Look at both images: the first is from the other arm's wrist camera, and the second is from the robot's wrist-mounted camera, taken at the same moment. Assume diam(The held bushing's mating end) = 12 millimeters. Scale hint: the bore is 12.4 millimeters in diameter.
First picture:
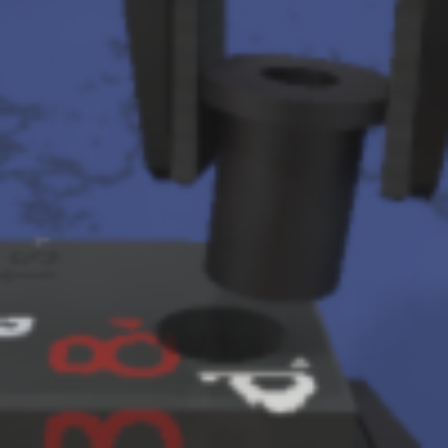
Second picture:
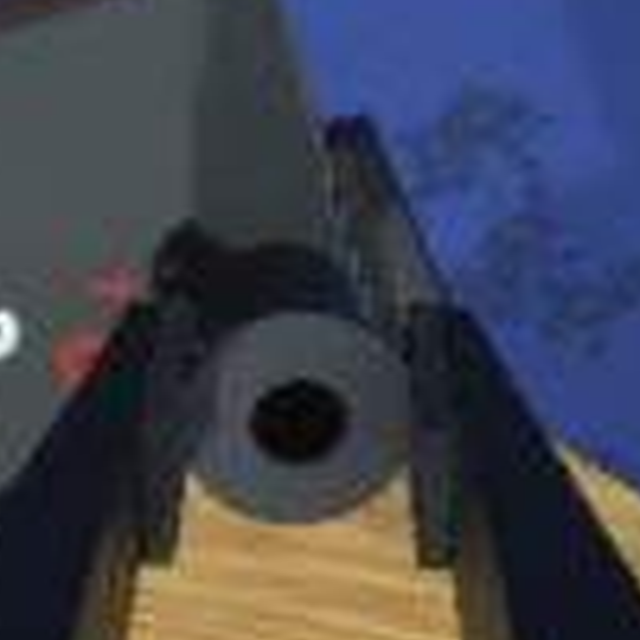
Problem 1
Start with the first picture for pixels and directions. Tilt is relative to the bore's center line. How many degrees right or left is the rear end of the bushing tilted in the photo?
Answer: 4.4° right.
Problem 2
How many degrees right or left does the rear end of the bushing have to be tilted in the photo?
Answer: 4.4° left.
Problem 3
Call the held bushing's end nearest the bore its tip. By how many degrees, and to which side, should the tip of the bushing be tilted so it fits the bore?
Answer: 4.4° to the right
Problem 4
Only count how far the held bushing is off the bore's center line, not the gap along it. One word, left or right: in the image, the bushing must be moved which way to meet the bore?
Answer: left
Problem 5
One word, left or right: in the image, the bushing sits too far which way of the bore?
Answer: right
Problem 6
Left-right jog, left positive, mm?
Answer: 4 mm
